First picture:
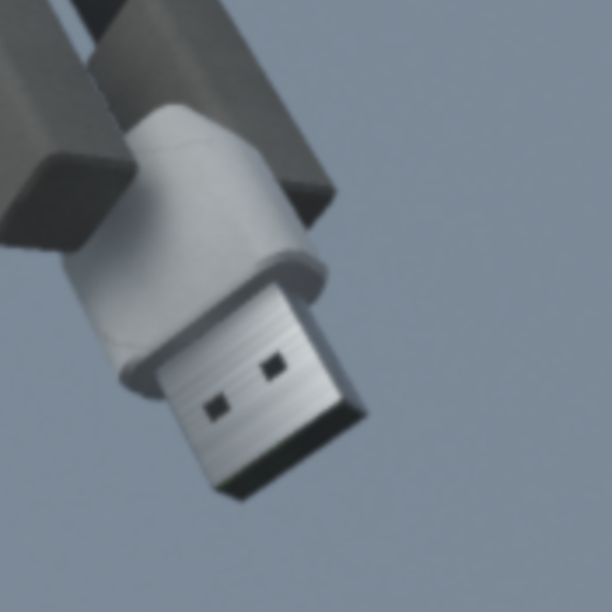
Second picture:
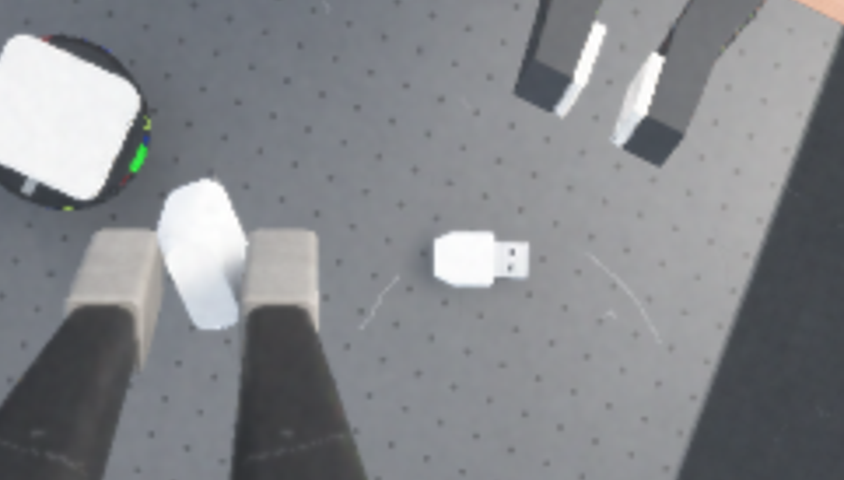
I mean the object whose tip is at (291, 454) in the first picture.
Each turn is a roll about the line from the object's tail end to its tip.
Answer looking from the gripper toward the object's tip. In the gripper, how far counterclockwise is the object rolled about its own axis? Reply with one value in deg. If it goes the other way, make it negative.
21
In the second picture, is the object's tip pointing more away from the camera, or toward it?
Away
